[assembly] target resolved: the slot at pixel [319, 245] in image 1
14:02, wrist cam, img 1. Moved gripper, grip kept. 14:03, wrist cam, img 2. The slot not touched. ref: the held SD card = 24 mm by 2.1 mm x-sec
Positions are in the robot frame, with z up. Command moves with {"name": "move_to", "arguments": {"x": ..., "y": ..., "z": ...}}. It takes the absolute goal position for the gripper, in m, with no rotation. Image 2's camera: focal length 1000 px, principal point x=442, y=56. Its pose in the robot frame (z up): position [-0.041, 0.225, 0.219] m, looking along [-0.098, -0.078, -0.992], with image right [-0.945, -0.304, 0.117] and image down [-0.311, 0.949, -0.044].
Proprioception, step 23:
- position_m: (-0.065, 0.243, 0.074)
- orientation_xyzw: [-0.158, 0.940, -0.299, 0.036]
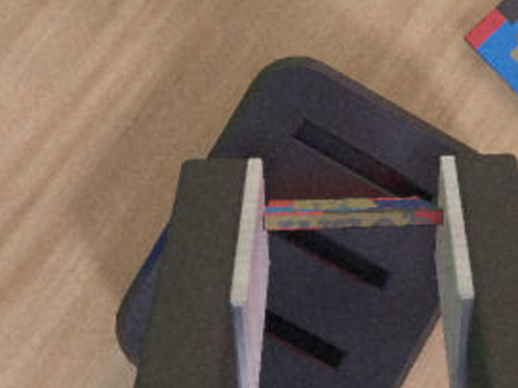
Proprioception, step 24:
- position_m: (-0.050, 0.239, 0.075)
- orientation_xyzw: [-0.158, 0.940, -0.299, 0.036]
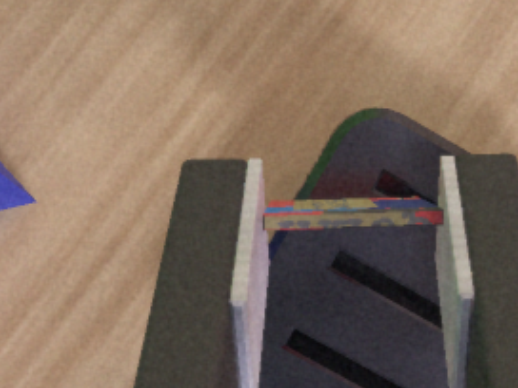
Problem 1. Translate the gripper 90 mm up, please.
{"name": "move_to", "arguments": {"x": -0.050, "y": 0.239, "z": 0.165}}
